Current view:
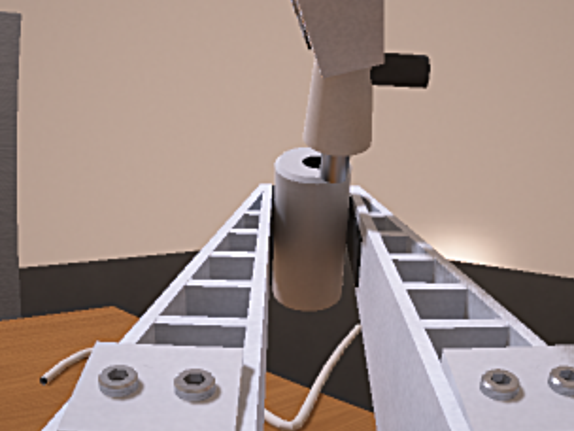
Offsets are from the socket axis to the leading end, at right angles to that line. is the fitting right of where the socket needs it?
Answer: yes
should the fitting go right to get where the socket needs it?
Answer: no
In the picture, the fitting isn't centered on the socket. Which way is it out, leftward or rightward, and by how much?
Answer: Rightward, 3.8 mm
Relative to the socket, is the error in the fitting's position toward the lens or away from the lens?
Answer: Toward the lens
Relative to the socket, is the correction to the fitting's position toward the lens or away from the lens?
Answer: Away from the lens
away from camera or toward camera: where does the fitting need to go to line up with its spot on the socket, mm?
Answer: away from camera, 11.3 mm
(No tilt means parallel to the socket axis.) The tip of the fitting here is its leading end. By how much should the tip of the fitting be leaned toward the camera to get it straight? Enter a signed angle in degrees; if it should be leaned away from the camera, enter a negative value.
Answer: 4.8°
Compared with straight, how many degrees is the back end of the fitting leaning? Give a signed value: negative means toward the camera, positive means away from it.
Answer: -4.8°
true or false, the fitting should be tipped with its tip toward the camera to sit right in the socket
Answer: true
